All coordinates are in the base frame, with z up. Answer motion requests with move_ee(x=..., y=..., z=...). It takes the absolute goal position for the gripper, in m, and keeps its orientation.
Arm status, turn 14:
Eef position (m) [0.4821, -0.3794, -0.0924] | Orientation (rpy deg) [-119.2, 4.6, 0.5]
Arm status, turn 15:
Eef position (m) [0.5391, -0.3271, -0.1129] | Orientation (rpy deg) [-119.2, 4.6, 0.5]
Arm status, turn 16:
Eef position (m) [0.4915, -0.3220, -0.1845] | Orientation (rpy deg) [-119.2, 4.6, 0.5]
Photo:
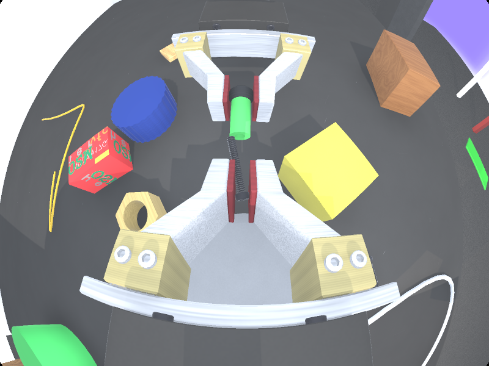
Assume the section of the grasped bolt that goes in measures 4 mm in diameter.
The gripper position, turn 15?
[0.5391, -0.3271, -0.1129]
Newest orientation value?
[-119.2, 4.6, 0.5]
